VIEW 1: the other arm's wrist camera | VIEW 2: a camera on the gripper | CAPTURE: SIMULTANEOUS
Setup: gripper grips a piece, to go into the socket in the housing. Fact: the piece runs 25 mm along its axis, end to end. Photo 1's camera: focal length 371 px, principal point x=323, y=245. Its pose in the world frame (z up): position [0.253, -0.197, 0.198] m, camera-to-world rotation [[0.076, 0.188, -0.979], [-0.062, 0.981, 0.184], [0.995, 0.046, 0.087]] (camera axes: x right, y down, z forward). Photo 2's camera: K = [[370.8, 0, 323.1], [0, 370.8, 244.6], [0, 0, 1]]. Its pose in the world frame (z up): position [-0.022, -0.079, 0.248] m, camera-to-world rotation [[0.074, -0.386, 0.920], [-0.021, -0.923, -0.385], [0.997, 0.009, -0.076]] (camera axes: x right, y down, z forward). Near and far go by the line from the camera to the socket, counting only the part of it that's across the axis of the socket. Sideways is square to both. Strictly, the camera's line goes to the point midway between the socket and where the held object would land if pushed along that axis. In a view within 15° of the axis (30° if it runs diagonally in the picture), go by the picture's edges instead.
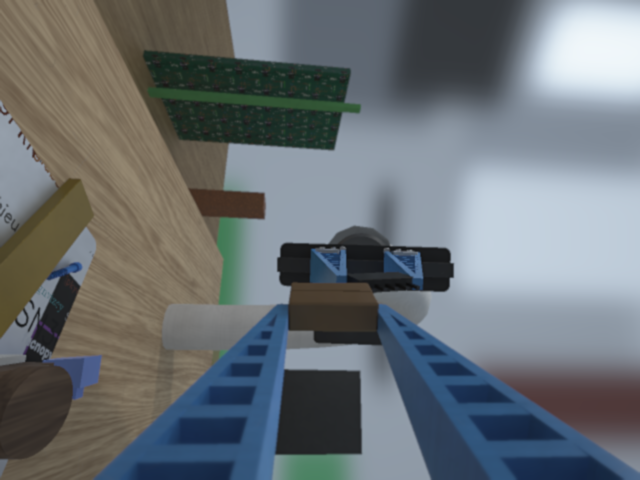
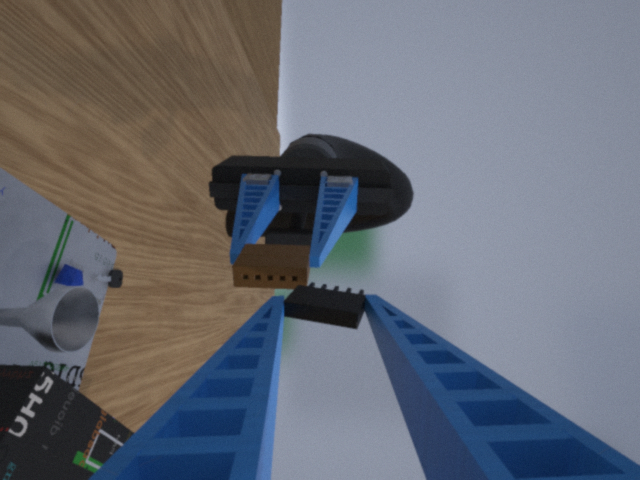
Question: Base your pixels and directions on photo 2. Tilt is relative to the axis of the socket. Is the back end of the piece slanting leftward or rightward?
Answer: It slants leftward.
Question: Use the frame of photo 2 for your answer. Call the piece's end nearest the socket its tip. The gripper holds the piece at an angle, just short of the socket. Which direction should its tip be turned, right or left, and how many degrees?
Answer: Left, 15 degrees
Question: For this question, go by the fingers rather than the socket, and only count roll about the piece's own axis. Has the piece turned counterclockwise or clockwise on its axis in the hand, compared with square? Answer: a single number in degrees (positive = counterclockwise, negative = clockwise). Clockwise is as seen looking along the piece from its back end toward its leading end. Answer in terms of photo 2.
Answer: -2
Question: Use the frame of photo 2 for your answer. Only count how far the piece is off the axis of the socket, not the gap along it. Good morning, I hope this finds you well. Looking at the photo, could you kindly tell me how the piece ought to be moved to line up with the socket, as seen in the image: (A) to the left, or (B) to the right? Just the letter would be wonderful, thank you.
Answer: A
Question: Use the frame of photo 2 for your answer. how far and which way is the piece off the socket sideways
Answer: 27.6 mm right
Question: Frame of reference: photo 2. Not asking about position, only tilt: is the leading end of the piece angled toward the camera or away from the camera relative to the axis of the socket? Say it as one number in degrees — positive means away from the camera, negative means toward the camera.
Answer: 4
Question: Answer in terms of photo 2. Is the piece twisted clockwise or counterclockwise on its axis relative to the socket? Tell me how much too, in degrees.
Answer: 0 deg
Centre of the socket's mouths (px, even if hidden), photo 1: x=329, y=295
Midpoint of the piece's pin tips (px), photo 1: x=396, y=289
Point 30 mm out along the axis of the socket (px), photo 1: x=326, y=275
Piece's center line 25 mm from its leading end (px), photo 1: x=371, y=279
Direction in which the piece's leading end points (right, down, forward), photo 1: [0.28, 0.08, -0.96]
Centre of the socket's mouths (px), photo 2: x=269, y=278
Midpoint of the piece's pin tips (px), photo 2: x=337, y=287
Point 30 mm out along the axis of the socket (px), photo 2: x=254, y=319
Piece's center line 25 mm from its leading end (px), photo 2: x=319, y=315
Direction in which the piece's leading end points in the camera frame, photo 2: [0.27, -0.27, 0.92]
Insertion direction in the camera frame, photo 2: [0.04, -0.39, 0.92]
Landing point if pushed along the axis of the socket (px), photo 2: x=337, y=284
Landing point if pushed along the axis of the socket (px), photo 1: x=398, y=291
